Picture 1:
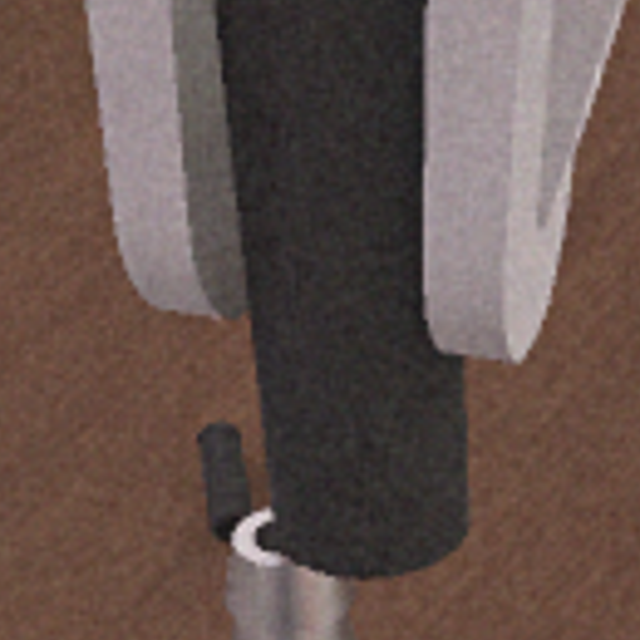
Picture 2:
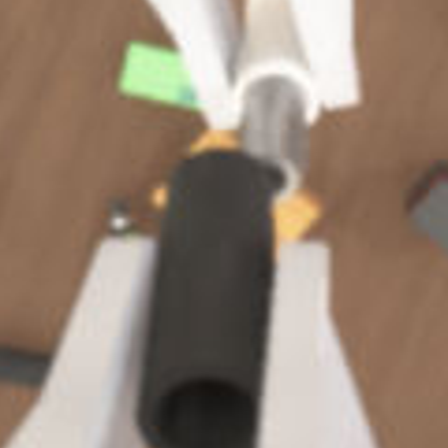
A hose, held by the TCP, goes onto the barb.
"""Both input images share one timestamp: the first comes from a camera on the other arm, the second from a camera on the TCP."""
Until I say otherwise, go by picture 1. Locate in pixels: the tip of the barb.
[286, 535]
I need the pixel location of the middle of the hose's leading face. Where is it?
[372, 527]
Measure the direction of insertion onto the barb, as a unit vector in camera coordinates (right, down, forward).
[-0.01, 0.83, 0.56]
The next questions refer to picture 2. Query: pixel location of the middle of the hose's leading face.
[220, 191]
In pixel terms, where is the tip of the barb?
[268, 180]
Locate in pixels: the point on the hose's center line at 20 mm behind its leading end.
[214, 294]
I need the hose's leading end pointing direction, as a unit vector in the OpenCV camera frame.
[-0.04, -0.44, 0.90]
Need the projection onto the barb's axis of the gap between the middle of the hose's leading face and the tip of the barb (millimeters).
1
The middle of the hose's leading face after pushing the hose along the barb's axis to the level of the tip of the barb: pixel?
[220, 186]
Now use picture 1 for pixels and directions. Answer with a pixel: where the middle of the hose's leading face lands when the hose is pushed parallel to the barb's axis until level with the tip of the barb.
[372, 542]
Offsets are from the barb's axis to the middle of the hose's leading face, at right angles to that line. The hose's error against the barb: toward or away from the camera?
Toward
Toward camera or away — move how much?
1 mm away from the camera.
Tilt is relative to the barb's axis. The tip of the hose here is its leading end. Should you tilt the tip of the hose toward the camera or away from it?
away
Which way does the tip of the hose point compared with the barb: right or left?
Right
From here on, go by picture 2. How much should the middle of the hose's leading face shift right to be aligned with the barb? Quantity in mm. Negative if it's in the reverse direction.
6
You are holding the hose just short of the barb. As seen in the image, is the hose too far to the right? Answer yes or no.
No
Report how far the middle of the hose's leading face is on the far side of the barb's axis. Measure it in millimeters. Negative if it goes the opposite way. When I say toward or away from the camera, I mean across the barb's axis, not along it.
2
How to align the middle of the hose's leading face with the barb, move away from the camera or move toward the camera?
toward
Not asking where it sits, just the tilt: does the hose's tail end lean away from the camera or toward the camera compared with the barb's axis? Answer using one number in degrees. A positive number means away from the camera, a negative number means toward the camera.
1
